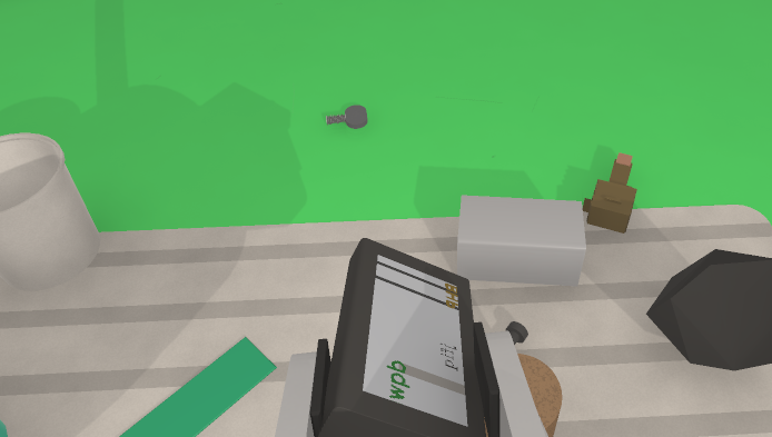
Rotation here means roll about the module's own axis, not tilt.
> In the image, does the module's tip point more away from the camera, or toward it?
Away
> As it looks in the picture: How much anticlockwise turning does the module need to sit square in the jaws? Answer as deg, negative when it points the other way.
30
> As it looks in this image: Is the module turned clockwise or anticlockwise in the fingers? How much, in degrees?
Clockwise, 30°
